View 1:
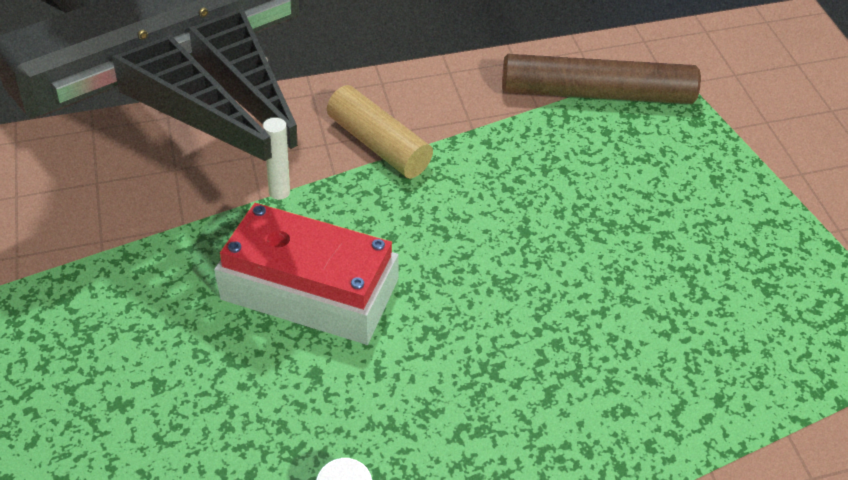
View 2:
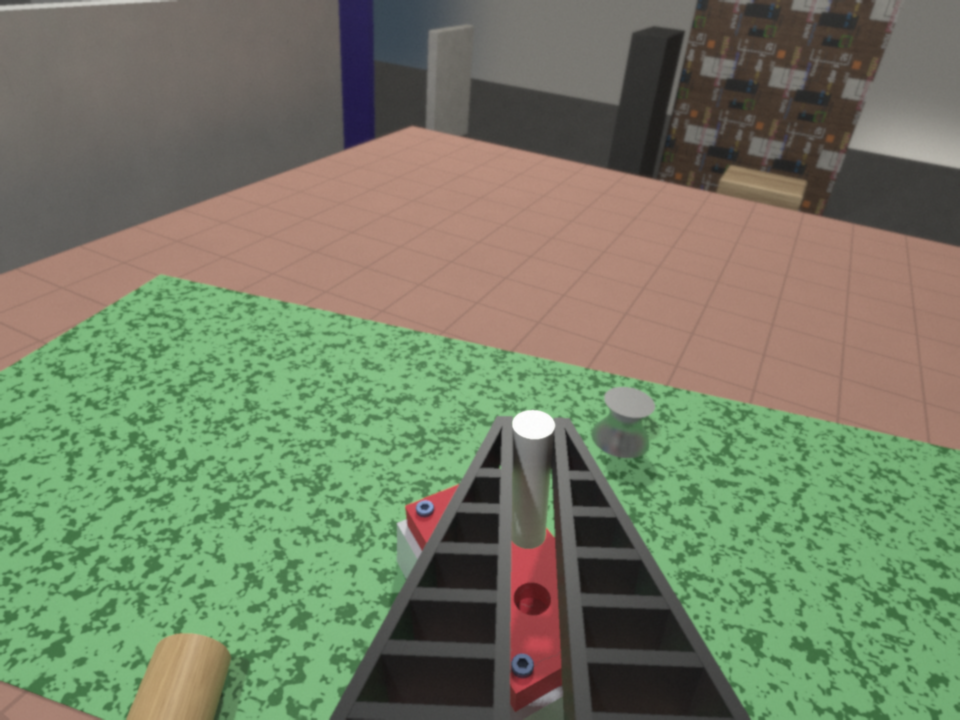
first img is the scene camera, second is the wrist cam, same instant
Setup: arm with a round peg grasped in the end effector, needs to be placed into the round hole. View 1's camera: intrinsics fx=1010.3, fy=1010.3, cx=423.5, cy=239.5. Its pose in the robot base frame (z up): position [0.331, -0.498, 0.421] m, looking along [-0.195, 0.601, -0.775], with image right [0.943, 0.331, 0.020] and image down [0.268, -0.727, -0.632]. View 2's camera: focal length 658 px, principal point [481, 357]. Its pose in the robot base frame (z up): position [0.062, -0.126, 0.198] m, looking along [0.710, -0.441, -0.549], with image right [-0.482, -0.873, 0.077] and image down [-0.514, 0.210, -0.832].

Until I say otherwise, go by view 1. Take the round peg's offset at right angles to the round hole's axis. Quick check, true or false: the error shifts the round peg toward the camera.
False
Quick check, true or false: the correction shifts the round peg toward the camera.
True
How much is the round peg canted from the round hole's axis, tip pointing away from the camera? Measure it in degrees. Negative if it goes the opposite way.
0
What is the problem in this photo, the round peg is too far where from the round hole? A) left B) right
B
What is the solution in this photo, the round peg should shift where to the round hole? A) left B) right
A
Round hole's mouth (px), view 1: [278, 239]
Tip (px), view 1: [279, 192]
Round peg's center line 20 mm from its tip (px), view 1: [277, 161]
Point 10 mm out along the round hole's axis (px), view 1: [277, 225]
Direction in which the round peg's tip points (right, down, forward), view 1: [-0.05, 0.70, 0.71]
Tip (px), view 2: [527, 534]
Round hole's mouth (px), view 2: [532, 598]
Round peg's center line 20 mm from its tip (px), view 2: [530, 485]
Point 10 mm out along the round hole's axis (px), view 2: [533, 579]
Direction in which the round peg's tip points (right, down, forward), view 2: [0.01, 0.81, 0.59]
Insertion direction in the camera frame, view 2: [0.01, 0.81, 0.59]
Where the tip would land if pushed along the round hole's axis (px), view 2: [524, 598]
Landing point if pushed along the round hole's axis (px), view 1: [282, 236]
